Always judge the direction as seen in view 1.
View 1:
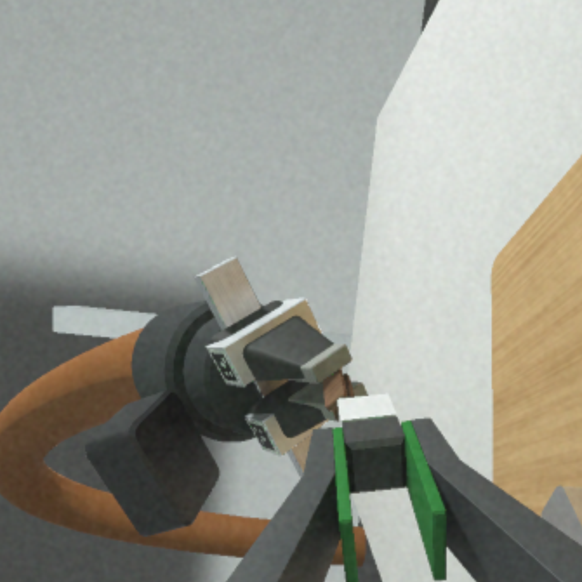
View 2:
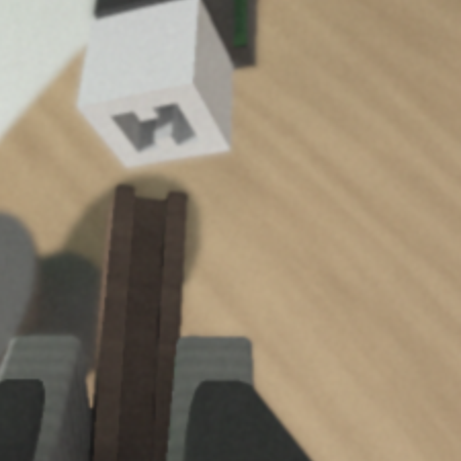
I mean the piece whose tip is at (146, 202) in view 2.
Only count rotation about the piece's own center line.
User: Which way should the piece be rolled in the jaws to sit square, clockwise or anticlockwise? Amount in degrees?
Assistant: Clockwise, 14°
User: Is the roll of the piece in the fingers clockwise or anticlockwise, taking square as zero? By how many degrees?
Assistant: Anticlockwise, 14°
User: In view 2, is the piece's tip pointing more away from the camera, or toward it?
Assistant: Away
